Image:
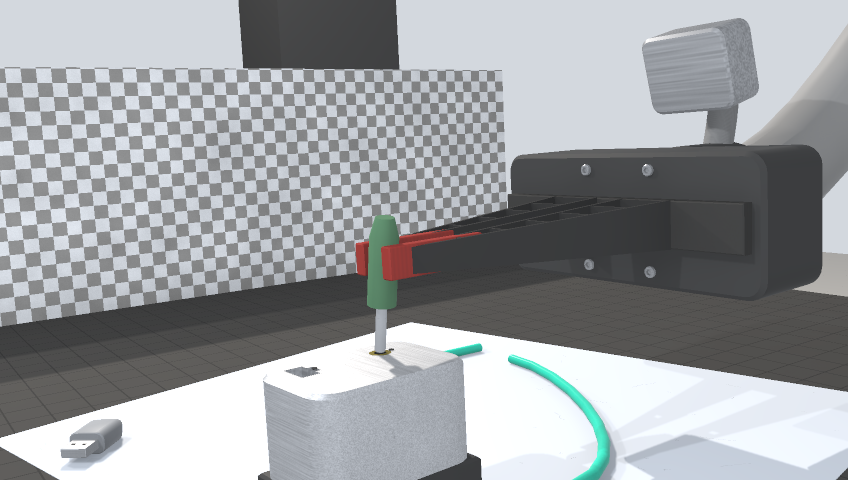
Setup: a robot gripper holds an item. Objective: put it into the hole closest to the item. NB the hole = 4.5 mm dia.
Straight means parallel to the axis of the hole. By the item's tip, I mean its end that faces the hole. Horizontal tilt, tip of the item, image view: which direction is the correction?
Right
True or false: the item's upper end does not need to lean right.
true
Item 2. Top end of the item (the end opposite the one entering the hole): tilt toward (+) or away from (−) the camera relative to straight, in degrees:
8°
